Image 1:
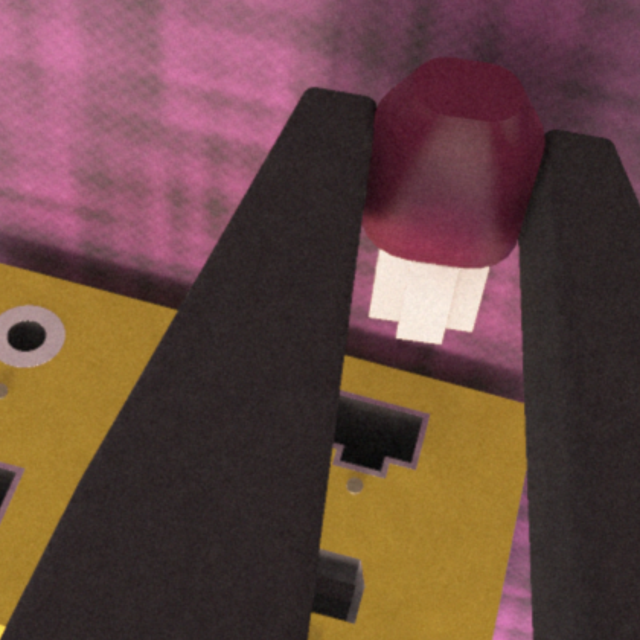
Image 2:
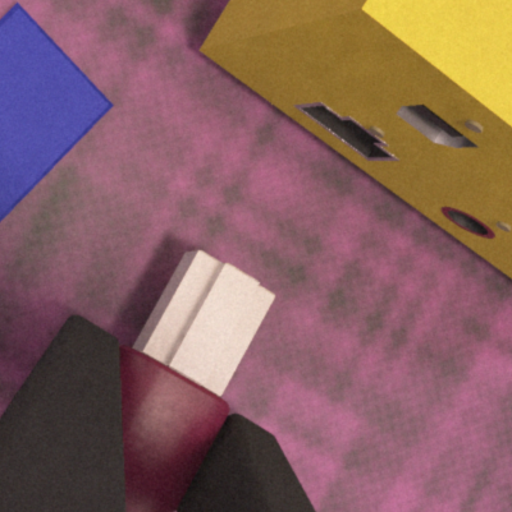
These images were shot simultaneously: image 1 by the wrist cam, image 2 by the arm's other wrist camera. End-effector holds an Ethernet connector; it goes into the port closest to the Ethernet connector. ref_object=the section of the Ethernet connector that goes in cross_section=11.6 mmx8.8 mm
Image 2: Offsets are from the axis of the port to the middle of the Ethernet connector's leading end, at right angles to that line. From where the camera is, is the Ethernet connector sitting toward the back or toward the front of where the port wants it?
back

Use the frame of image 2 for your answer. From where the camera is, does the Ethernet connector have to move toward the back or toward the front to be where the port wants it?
front

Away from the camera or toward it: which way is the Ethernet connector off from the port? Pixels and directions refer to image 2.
away

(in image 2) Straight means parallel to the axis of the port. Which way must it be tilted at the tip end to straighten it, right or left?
right

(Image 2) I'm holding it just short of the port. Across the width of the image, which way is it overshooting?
To the left.

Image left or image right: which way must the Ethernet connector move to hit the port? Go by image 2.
Image right

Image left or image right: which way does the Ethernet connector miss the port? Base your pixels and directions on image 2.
Image left

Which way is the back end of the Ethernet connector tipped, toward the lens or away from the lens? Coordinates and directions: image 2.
Toward the lens

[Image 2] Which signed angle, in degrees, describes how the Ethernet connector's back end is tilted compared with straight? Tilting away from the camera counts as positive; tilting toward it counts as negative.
-2°

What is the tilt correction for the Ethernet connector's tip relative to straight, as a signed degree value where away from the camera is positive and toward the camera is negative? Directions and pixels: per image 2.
-2°
